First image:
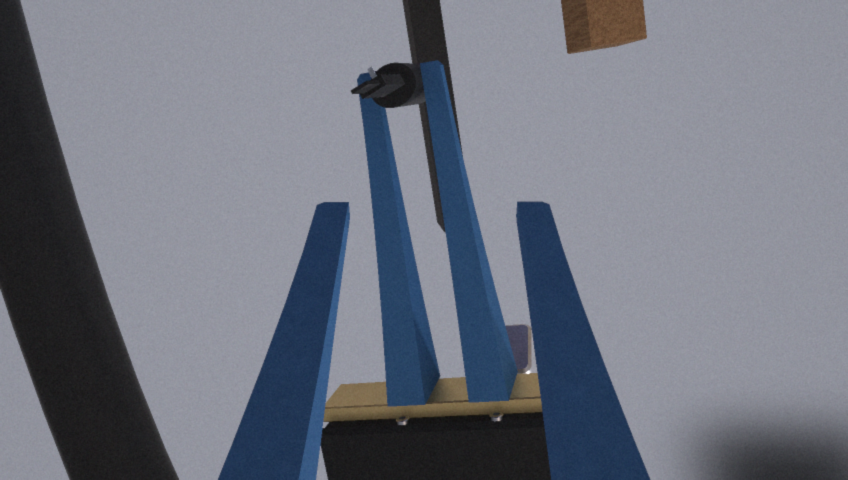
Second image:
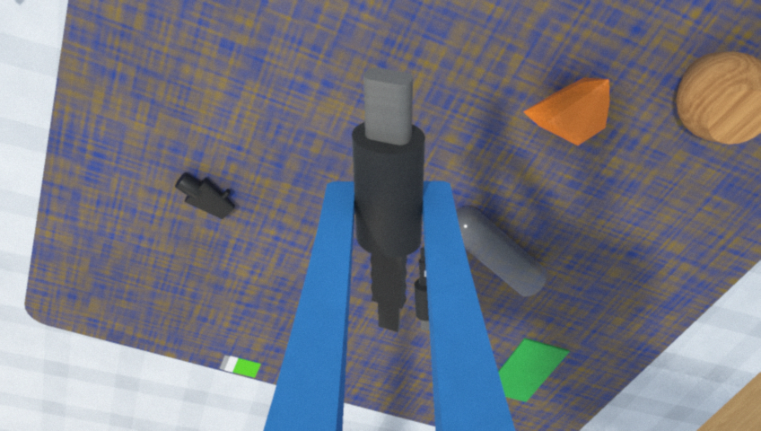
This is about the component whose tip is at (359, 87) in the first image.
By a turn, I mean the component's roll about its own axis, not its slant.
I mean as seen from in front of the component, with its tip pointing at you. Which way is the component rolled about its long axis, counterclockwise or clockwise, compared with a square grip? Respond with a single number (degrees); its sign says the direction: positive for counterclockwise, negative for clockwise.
20

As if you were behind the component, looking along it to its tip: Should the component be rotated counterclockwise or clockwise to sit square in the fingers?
Counterclockwise

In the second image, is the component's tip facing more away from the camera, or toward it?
Away

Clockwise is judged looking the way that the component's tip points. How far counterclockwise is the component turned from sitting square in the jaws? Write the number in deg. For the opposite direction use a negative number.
-20
